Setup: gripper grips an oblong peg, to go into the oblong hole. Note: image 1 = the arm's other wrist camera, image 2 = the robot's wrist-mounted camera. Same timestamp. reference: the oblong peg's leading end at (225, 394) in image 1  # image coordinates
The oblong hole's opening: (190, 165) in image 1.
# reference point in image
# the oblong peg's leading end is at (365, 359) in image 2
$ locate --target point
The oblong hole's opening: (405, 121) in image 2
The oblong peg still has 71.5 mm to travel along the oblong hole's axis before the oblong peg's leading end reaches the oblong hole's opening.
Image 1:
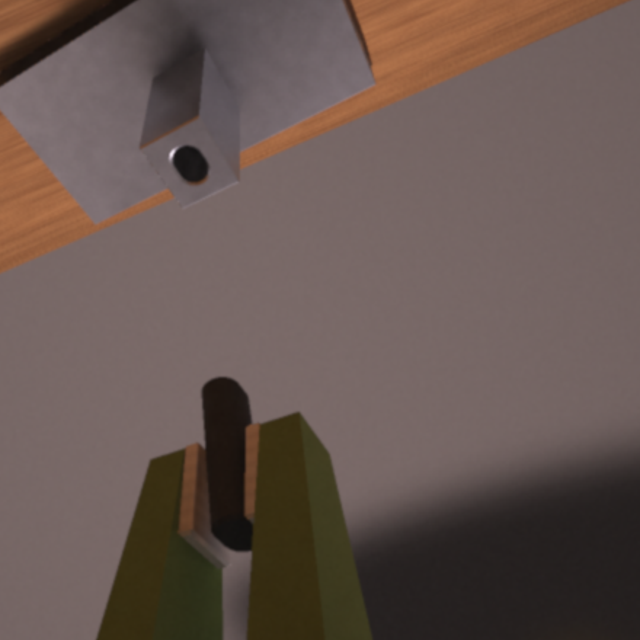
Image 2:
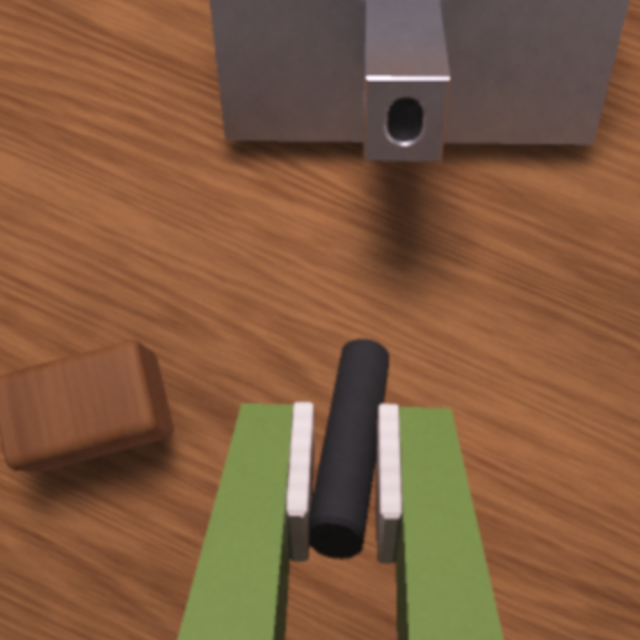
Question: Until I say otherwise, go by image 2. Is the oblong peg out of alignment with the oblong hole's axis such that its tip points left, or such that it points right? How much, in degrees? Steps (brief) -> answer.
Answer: Tip at (365, 359)
20 mm back along its center line: (345, 478)
If it were straight, that would be at (365, 477)
The difference has a component of 20.5 px left
At about 8.06 px/mm, that's 20.5 / 8.06 = 2.5 mm
Its back end leans asin(2.5 / 20) = 7° that way, so its tip points right
Answer: Right, 7°
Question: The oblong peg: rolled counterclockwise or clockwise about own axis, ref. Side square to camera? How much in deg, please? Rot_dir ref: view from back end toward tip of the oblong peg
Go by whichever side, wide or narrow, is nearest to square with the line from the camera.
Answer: Counterclockwise, 5°
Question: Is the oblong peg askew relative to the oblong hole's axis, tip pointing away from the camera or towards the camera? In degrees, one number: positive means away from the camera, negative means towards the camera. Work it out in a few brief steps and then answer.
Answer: If it were straight, the oblong peg would be seen about 47° from end-on
It's seen about 49° from end-on
Its back end leans 49 - 47 = 2° away from the camera, so its tip points towards the camera
Answer: -2
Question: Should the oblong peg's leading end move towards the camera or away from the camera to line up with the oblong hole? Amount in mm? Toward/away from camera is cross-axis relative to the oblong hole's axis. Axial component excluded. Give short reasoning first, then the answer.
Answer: Image 2: tip at (365, 359), oblong hole at (405, 121)
Image 1: tip at (225, 394), oblong hole at (190, 165)
Let g be the gap along the axis, d the offset away from image 2's camera, and s the offset to the right in image 2
s ≈ -7.8 mm
In image 2 it looks 31.6 mm out along the axis: 0.52 g + 0.86 d + 0.04 s = 31.6
In image 1 it looks 36.3 mm out along the axis: 0.52 g - 0.65 d + 0.56 s = 36.3
Solving: g = 71.0 mm, d = -5.8 mm
Answer: Away, 5.8 mm
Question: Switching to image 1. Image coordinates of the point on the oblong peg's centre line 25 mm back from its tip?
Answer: (237, 514)
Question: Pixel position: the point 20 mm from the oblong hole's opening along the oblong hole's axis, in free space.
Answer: (185, 214)
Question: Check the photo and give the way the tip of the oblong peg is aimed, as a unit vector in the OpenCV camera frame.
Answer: [-0.08, -0.69, 0.72]
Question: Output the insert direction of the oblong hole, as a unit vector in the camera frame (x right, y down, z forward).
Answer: [0.02, -0.75, 0.66]
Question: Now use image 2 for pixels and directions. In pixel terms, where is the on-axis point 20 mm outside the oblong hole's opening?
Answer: (408, 178)
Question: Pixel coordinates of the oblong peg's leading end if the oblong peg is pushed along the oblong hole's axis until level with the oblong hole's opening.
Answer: (365, 97)
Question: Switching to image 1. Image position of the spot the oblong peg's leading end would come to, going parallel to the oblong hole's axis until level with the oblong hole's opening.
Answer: (230, 168)
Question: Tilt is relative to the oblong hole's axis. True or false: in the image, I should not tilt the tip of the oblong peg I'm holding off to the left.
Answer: True
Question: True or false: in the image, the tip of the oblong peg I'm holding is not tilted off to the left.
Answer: False
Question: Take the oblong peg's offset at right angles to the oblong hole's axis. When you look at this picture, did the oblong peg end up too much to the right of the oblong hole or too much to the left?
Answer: right
